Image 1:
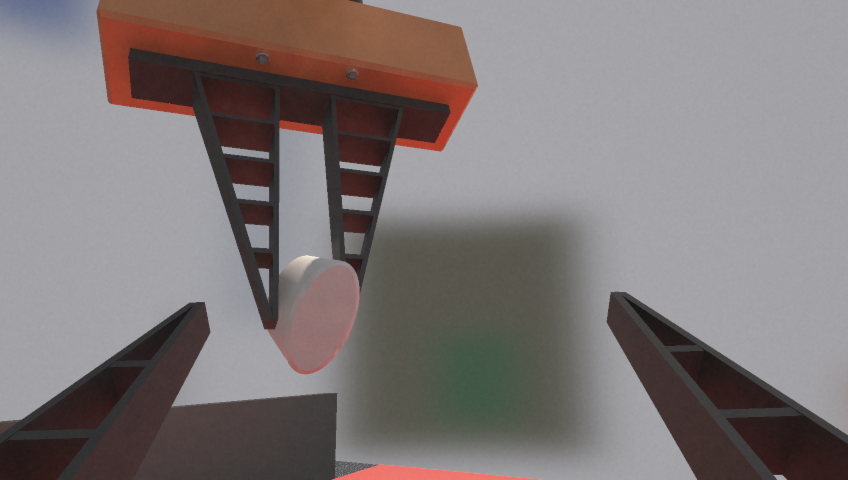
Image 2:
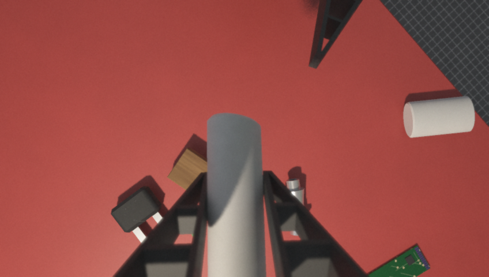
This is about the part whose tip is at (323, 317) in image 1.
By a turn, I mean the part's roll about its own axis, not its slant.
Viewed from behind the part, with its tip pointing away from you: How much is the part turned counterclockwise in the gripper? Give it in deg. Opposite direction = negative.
+18
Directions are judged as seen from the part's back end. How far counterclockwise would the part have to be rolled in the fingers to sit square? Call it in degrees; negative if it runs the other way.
-18
